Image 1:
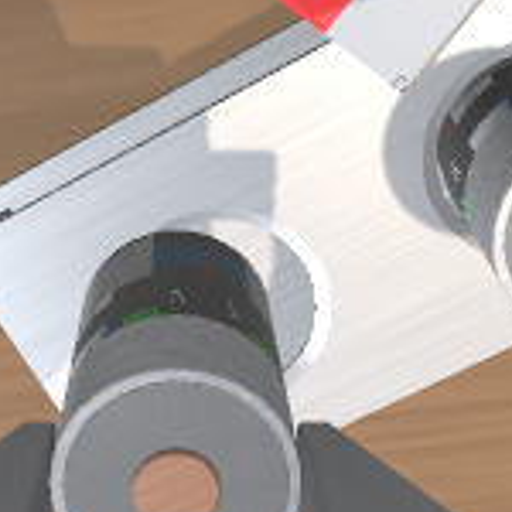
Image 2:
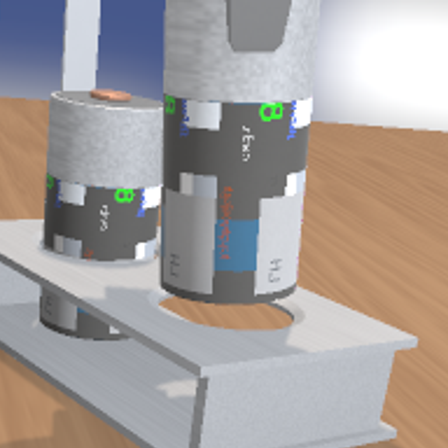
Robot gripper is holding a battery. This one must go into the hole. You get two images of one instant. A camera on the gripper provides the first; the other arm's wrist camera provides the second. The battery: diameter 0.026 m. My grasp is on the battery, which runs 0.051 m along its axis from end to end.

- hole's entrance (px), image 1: [221, 312]
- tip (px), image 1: [176, 319]
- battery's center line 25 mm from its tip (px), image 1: [176, 390]
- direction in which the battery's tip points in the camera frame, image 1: [0.00, -0.35, 0.94]
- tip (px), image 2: [227, 286]
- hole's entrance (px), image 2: [226, 305]
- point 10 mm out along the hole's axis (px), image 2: [233, 254]
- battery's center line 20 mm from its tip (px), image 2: [233, 176]
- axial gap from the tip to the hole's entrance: 5 mm
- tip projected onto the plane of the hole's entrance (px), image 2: [223, 314]
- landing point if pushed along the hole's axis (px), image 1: [176, 303]
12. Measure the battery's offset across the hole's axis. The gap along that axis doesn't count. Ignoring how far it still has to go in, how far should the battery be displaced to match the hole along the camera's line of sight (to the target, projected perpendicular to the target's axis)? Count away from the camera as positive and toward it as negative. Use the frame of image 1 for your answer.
+2 mm
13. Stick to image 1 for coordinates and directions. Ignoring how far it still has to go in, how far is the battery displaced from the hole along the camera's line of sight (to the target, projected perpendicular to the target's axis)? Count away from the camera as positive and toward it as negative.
-2 mm
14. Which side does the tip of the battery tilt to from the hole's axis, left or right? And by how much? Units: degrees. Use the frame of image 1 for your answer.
0°
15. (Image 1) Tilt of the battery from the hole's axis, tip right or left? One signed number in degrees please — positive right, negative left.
0
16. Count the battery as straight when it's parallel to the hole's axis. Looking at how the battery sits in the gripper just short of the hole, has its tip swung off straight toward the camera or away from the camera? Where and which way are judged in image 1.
Its tip has swung 5° away from the camera.
